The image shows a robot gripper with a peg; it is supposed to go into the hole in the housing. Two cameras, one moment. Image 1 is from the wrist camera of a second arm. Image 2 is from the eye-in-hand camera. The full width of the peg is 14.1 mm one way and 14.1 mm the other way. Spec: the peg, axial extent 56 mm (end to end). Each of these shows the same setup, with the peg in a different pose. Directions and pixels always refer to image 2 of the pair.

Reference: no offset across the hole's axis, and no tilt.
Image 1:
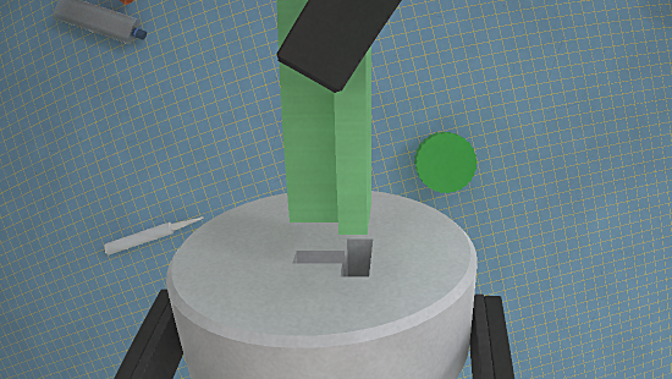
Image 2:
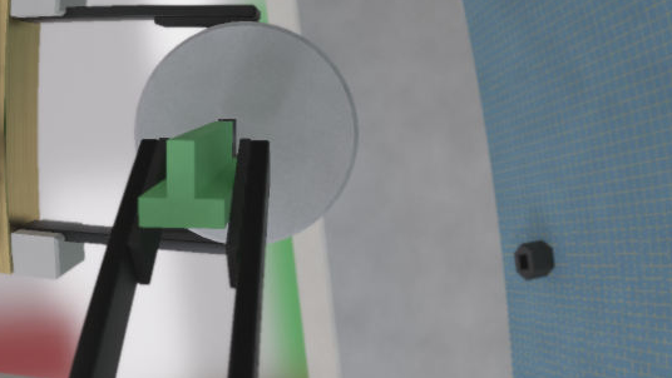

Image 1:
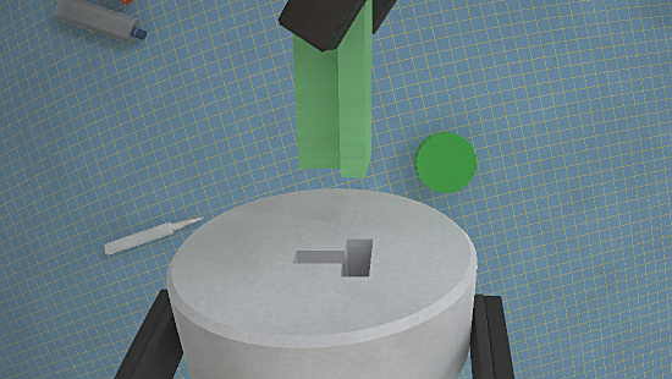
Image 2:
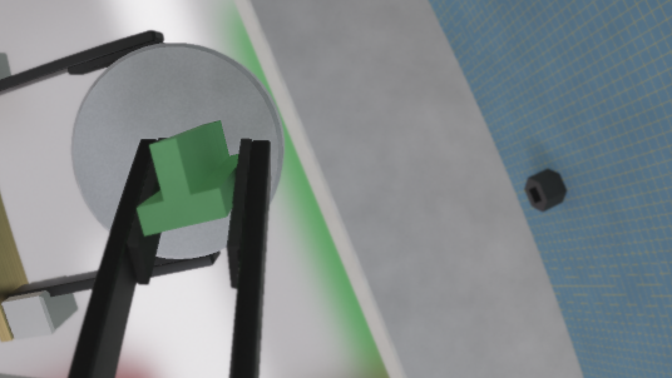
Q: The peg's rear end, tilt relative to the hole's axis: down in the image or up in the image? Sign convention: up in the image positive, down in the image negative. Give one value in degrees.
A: 0
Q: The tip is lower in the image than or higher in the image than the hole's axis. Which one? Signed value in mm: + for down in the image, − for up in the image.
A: -6.1
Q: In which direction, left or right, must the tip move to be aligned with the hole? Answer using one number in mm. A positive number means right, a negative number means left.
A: -17.9
